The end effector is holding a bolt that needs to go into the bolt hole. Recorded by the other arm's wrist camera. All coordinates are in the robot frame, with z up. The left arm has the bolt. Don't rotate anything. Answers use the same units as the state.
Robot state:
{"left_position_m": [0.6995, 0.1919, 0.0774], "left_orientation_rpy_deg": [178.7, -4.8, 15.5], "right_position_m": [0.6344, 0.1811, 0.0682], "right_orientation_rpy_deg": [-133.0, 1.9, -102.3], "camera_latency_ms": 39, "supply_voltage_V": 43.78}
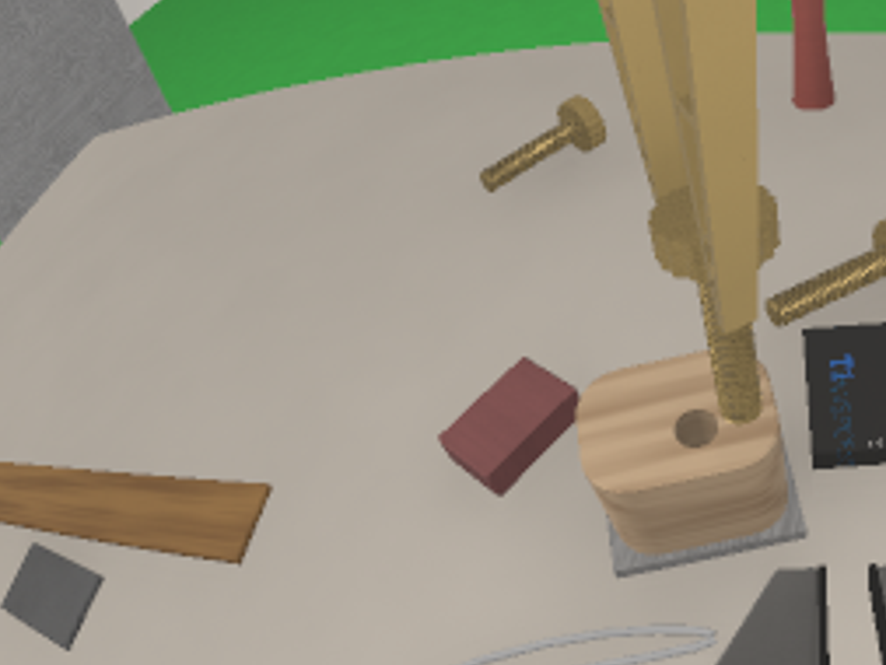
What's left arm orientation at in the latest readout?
[178.7, -4.8, 15.5]
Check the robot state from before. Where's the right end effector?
[0.6344, 0.1811, 0.0682]
